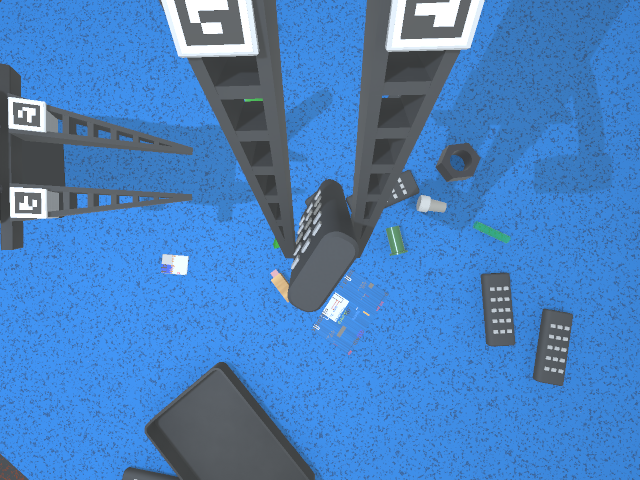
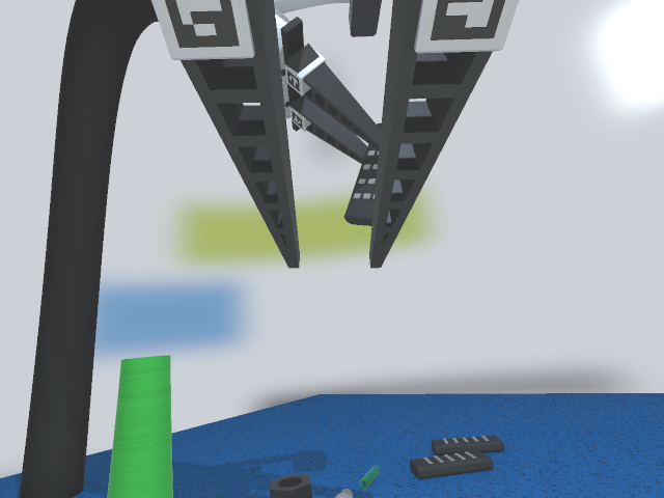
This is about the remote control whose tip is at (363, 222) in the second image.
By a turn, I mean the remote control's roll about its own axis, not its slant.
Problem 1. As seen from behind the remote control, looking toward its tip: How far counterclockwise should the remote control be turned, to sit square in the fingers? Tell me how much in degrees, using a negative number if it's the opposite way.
32
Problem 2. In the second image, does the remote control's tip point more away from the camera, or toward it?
Toward
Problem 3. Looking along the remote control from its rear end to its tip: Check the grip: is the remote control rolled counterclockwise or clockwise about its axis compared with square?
Clockwise
